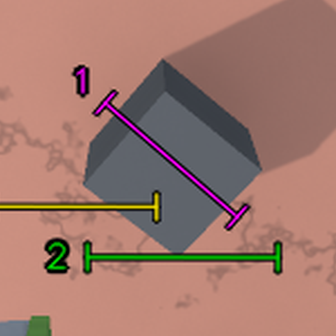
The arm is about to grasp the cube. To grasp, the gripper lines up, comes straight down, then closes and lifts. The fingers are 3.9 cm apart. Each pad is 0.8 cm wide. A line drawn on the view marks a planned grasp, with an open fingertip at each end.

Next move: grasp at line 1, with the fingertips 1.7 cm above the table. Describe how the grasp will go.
It's held firmly, and lifts cleanly.
